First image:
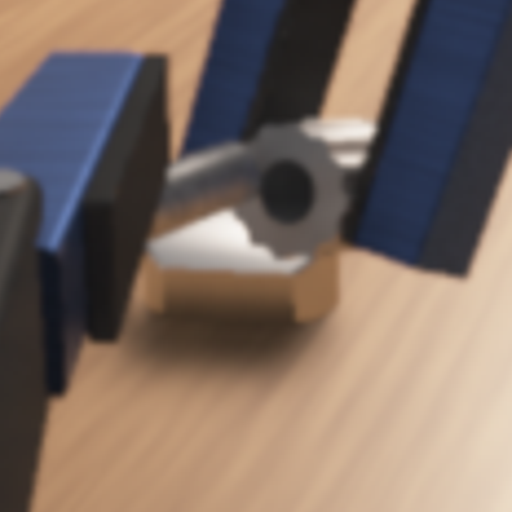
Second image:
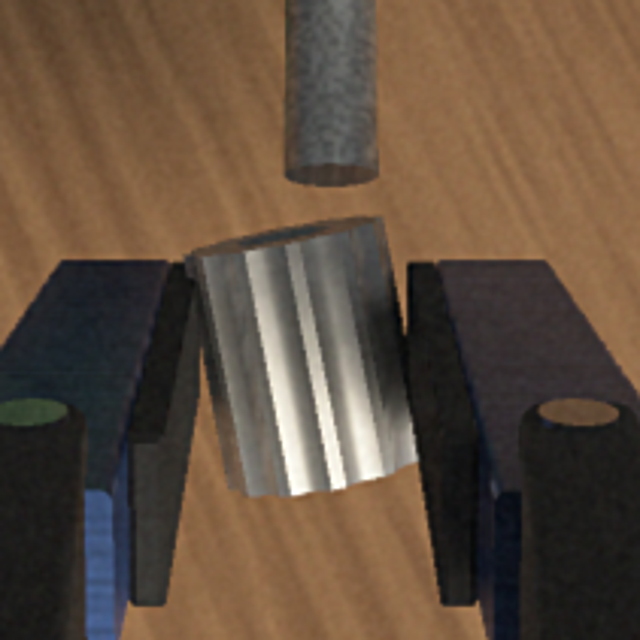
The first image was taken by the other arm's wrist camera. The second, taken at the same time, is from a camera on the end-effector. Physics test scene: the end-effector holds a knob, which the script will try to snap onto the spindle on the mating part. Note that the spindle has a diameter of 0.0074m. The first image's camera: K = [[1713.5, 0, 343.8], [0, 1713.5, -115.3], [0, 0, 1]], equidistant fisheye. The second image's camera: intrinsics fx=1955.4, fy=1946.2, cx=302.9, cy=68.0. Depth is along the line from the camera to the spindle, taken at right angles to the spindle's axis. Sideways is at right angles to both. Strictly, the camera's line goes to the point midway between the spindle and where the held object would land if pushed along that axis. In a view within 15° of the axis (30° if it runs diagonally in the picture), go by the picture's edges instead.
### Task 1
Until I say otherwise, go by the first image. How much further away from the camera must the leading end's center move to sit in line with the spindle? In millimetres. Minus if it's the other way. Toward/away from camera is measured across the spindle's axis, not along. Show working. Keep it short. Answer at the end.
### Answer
The first image: leading end at (286, 192), spindle at (236, 172)
The second image: leading end at (282, 235), spindle at (331, 175)
Let g be the gap along the axis, d the offset away from the first image's camera, and s the offset downward in the first image
s ≈ 4.2 mm
In the first image it looks 4.5 mm out along the axis: 0.77 g - 0.64 d + 0.01 s = 4.5
In the second image it looks 4.7 mm out along the axis: 0.97 g + 0.13 d + 0.21 s = 4.7
Solving: g = 4.2 mm, d = -1.9 mm
=> 1.9
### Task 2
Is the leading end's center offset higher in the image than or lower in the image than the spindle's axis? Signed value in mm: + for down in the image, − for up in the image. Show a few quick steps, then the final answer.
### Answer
Leading end at (286, 192), spindle at (236, 172)
Gap along the axis ≈ 4.2 mm
Pushed straight on, it lands at (260, 203)
Its miss has a component of 37.3 px down in the image
Scale that way ≈ 8.8 px/mm
Offset = 37.3 / 8.8 = 4.2 mm
=> 4.2
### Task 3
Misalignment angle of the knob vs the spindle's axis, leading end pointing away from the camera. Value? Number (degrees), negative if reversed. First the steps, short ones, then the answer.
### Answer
Leading end at (286, 192)
10 mm back along its center line: (330, 188)
If it were straight, that would be at (345, 167)
The difference has a component of 18.0 px farther from the camera
At about 5.68 px/mm, that's 18.0 / 5.68 = 3.2 mm
Its back end leans asin(3.2 / 10) = 19° that way, so its leading end points closer to the camera
=> -19
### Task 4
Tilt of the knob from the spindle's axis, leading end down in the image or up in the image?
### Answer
Up
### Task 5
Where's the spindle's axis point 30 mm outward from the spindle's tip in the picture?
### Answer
(408, 104)
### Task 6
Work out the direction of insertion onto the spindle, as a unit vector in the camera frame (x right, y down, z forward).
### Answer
[-0.68, 0.17, -0.72]
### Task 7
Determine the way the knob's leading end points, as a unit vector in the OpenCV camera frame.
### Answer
[-0.49, -0.11, -0.86]
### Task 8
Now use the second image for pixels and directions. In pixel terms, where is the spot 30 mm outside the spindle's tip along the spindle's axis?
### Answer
(333, 570)
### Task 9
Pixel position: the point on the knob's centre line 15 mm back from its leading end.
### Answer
(319, 422)
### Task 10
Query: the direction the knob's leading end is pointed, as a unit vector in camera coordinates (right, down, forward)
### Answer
[-0.19, -0.98, -0.01]
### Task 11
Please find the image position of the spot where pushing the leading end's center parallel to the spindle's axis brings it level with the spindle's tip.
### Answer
(283, 184)
